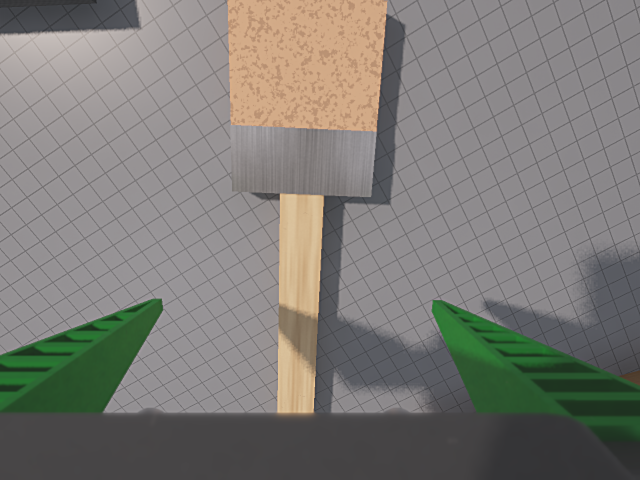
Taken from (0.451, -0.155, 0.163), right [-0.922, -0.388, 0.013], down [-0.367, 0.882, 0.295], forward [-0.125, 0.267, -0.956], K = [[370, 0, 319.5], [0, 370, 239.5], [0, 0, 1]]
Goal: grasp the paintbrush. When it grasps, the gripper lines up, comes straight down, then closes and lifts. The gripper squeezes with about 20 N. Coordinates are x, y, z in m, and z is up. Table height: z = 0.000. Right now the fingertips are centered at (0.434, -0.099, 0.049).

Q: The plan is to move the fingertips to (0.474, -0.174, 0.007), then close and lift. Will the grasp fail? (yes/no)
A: no

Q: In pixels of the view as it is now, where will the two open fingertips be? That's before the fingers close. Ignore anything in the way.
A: (159, 52) and (400, 55)
